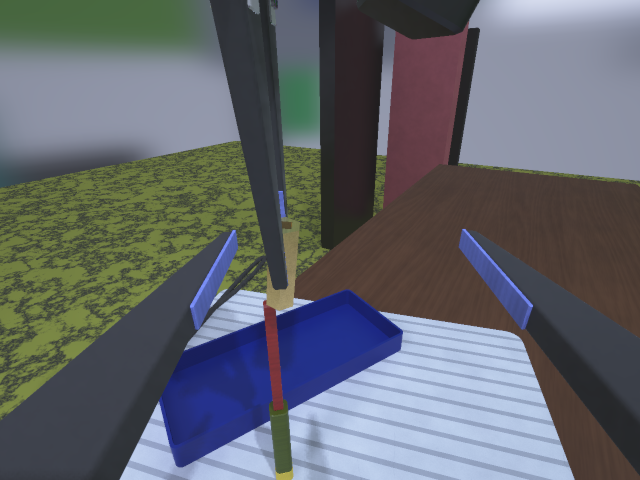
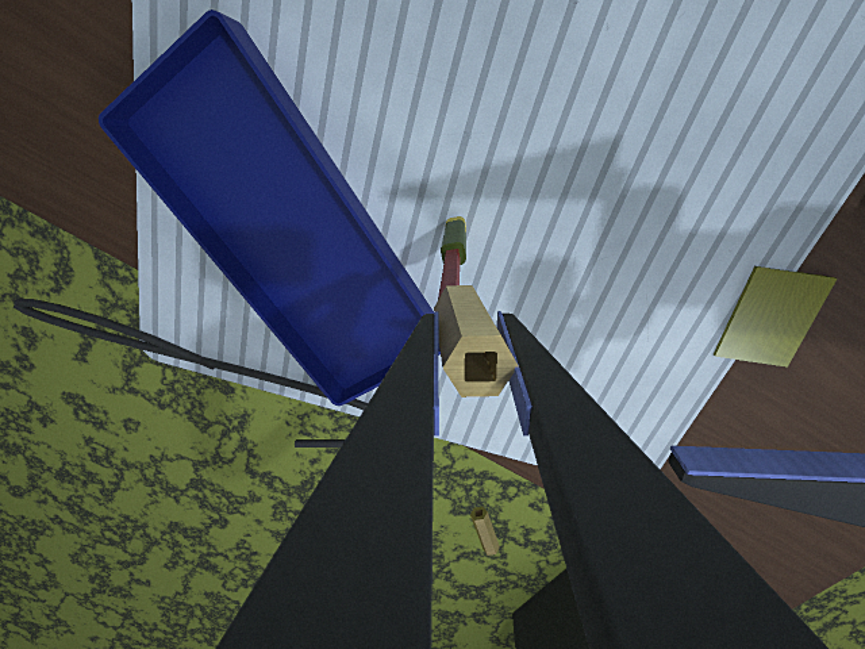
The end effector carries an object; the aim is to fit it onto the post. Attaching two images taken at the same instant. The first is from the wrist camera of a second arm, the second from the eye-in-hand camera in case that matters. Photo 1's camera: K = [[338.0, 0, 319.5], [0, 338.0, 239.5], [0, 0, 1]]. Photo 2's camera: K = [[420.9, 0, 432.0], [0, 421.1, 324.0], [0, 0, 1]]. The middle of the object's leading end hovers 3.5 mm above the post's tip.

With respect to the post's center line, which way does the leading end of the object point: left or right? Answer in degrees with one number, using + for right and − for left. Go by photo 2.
-6
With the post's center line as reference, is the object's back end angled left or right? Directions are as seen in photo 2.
right
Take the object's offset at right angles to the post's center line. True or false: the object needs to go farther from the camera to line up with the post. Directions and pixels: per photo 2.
True
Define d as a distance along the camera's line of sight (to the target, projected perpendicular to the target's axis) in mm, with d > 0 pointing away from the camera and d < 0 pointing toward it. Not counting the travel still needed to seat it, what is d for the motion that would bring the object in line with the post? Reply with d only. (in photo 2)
7
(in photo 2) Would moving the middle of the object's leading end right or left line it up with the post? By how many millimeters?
left, 4 mm
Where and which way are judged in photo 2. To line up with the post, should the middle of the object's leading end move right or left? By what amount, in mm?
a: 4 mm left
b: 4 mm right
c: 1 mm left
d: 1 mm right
a
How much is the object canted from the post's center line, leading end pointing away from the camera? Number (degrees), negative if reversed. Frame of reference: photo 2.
7
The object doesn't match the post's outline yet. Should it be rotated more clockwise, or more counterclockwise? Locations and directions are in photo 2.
It should be rotated more counterclockwise.
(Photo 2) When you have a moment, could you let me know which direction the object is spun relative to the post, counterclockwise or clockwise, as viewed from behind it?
Clockwise
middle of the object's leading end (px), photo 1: (280, 300)
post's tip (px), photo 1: (268, 301)
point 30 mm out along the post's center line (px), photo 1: (264, 252)
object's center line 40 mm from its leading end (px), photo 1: (283, 235)
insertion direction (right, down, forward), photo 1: [0.01, 0.91, 0.42]
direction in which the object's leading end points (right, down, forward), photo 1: [-0.10, 0.85, 0.52]
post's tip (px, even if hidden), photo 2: (446, 322)
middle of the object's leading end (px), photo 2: (459, 306)
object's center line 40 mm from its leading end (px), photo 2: (477, 356)
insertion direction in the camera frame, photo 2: [0.07, -0.42, 0.91]
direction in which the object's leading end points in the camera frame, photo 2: [-0.04, -0.31, 0.95]
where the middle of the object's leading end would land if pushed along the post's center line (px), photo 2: (459, 302)
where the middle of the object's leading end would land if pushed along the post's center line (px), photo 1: (280, 306)
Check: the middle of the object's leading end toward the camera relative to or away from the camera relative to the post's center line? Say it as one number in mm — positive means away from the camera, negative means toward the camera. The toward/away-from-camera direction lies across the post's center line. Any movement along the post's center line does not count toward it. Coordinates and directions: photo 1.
-5
